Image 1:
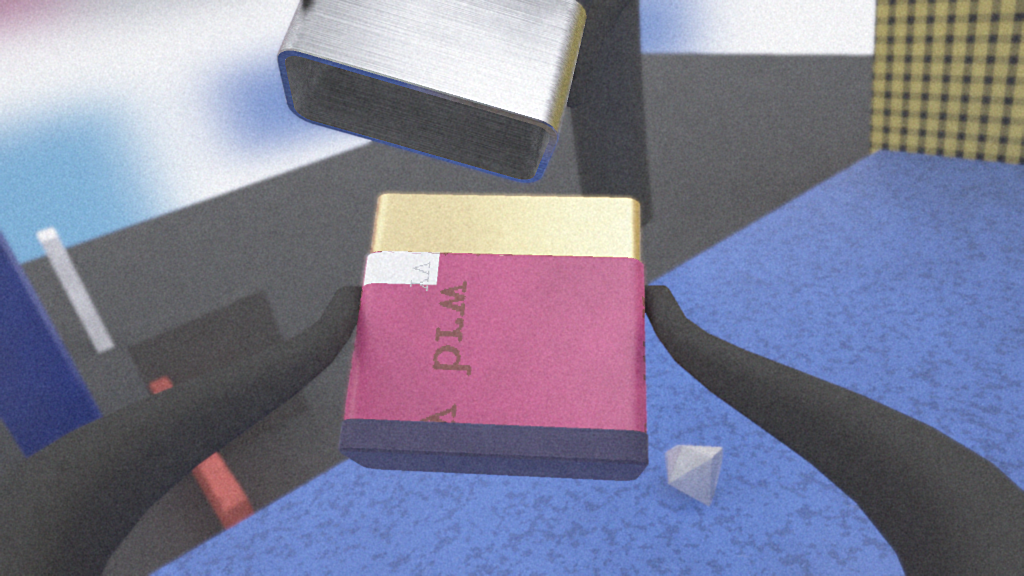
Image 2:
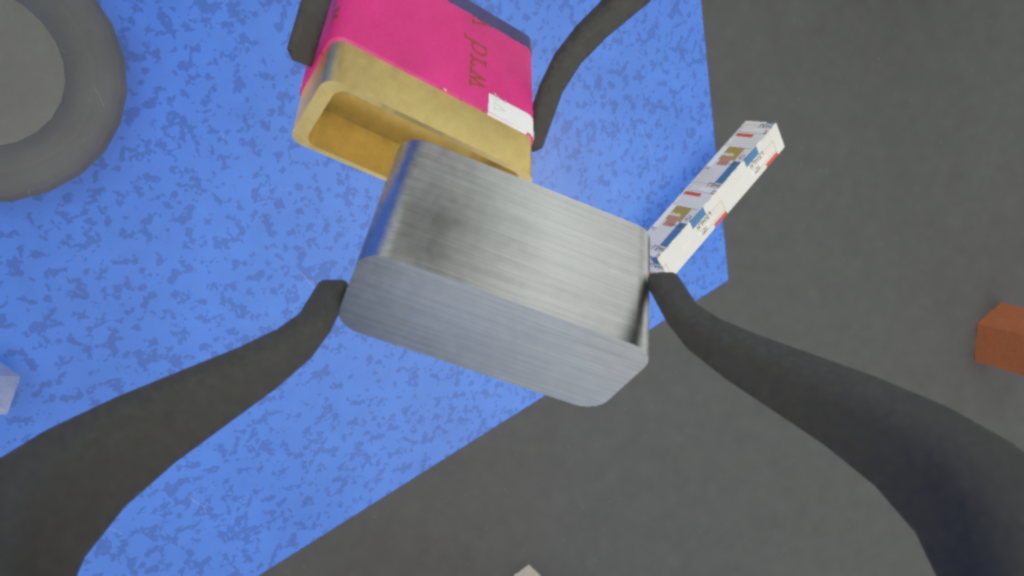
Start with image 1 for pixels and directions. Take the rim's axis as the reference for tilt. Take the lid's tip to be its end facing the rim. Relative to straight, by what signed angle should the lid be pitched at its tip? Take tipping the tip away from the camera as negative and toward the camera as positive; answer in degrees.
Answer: +2°
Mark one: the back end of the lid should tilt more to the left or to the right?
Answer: left
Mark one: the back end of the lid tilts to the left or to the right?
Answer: right
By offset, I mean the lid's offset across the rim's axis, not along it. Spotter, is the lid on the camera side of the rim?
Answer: Yes
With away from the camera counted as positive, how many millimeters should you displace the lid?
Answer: 8.2 mm
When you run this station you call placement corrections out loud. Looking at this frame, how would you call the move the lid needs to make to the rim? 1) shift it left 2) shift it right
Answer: 2
